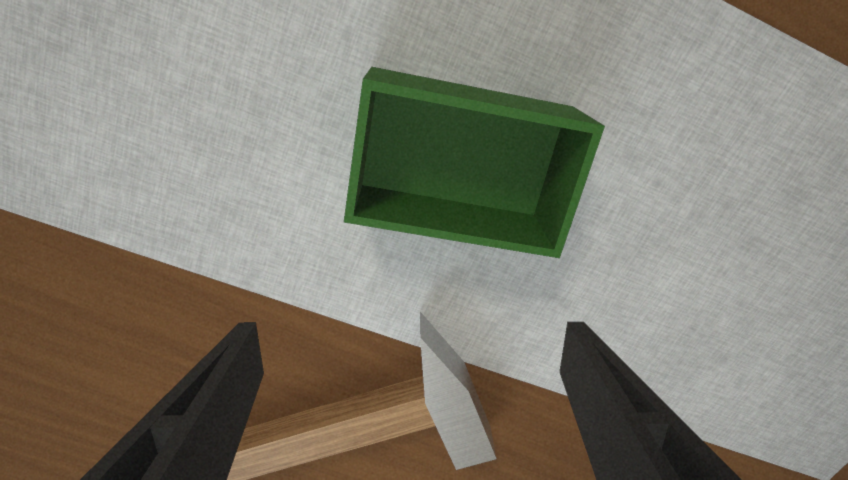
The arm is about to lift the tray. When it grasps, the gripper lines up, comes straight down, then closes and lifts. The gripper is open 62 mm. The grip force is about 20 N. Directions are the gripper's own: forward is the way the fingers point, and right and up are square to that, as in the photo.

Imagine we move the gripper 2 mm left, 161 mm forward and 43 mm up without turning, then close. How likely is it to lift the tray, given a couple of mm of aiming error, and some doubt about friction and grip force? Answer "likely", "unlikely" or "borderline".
unlikely

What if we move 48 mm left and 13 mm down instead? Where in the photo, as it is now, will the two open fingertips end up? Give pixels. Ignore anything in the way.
(42, 400) and (335, 398)

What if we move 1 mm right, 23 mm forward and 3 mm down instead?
(291, 302) and (540, 302)
